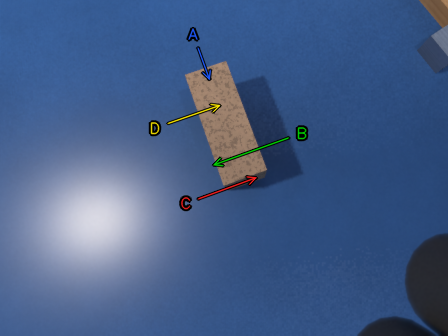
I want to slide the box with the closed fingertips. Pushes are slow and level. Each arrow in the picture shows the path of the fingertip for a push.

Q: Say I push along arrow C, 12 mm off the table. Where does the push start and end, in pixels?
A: From (198, 198) to (255, 177)

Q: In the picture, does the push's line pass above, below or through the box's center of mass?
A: Below it

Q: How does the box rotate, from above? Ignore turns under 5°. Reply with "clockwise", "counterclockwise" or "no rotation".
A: counterclockwise
